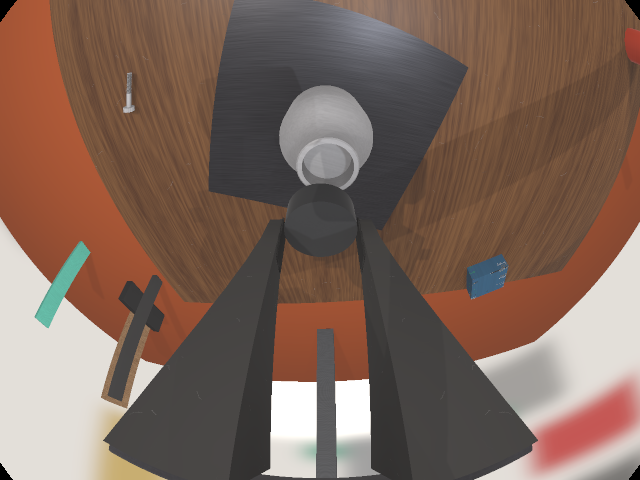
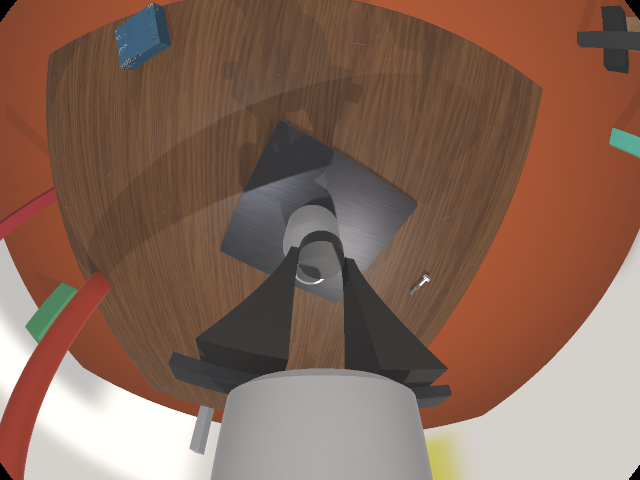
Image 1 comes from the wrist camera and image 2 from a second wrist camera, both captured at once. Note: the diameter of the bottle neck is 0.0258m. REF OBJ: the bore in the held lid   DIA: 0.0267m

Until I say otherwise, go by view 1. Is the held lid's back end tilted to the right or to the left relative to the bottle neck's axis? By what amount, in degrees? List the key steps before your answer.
Leading end at [320, 211]
10 mm back along its center line: [320, 226]
If it were straight, that would be at [320, 226]
The difference has a component of 0.0 px to the right
At about 2.39 px/mm, that's 0.0 / 2.39 = 0.0 mm
Its back end leans asin(0.0 / 10) = 0° that way
Answer: 0°
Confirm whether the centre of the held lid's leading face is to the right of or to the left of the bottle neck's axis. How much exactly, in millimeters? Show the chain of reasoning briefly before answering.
Leading end at [320, 211], bottle neck at [328, 167]
Gap along the axis ≈ 1.2 mm
Pushed straight on, it lands at [320, 210]
Its miss has a component of 8.2 px to the left
Scale that way ≈ 2.35 px/mm
Offset = 8.2 / 2.35 = 3.5 mm
Answer: Left, 3.5 mm
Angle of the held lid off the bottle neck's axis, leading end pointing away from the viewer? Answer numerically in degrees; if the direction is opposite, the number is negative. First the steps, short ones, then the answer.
Leading end at [320, 211]
10 mm back along its center line: [320, 226]
If it were straight, that would be at [320, 226]
The difference has a component of 0.0 px toward the viewer
At about 1.82 px/mm, that's 0.0 / 1.82 = 0.0 mm
Its back end leans asin(0.0 / 10) = 0° that way
Answer: 0
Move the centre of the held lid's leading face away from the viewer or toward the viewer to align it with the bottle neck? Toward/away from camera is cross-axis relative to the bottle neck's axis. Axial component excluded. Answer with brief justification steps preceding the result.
View 1: leading end at [320, 211], bottle neck at [328, 167]
View 2: leading end at [321, 249], bottle neck at [310, 271]
Let g be the gap along the axis, d the offset away from view 1's camera, and s the offset to the right in view 1
s ≈ -3.5 mm
In view 1 it looks 19.6 mm out along the axis: 0.45 g + 0.89 d + 0.04 s = 19.6
In view 2 it looks -15.6 mm out along the axis: 0.61 g - 0.78 d - 0.12 s = -15.6
Solving: g = 1.3 mm, d = 21.5 mm
Answer: Toward
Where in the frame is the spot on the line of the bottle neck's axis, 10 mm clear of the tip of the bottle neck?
[328, 179]
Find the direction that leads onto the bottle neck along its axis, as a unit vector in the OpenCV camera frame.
[0.00, -0.70, 0.72]
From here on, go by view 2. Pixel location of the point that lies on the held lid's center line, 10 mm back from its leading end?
[321, 257]
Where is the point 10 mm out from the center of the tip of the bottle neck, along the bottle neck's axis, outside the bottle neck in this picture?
[309, 280]
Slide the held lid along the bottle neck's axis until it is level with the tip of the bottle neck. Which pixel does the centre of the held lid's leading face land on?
[321, 248]
